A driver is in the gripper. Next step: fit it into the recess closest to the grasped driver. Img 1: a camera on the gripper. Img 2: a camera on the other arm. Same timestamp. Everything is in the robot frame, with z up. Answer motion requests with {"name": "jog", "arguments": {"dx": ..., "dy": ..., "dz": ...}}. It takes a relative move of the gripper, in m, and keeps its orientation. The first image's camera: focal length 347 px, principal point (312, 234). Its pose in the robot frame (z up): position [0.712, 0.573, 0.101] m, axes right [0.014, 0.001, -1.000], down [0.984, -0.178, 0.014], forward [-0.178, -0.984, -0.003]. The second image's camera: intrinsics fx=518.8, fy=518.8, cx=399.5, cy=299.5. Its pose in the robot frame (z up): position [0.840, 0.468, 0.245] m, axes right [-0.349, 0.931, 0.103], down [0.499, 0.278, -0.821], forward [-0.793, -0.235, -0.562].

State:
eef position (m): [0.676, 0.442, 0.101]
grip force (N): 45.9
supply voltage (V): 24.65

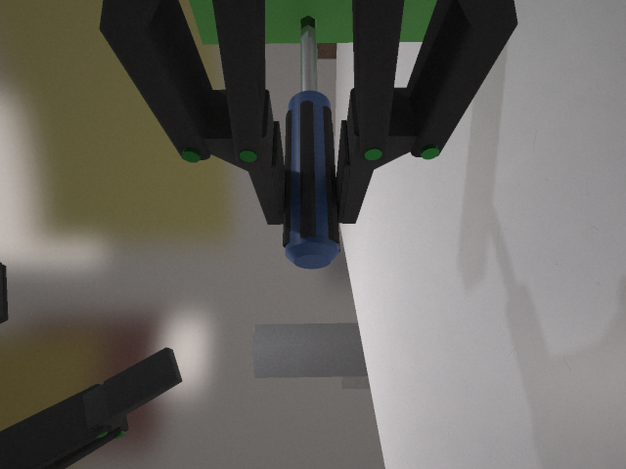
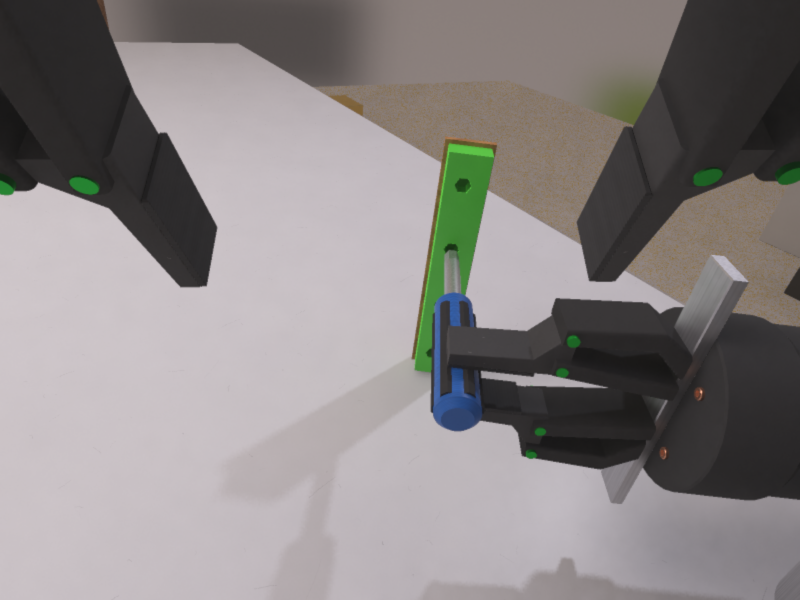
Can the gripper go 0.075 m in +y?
{"name": "jog", "arguments": {"dx": 0.000, "dy": 0.075, "dz": 0.000}}
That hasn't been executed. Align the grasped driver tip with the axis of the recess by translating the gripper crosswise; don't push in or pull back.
{"name": "jog", "arguments": {"dx": 0.000, "dy": 0.000, "dz": 0.000}}
